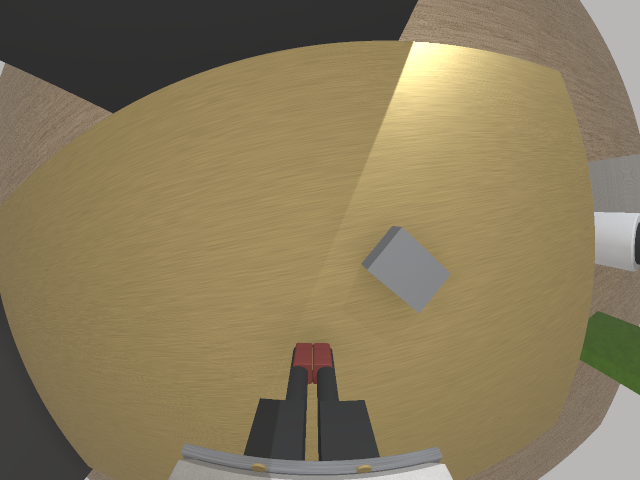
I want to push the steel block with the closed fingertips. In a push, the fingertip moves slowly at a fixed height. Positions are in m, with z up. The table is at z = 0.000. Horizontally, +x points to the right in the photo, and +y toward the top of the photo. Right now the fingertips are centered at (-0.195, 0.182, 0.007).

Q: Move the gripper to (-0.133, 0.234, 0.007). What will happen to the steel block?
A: It slides, and turns counterclockwise by about 40° (seen from above).
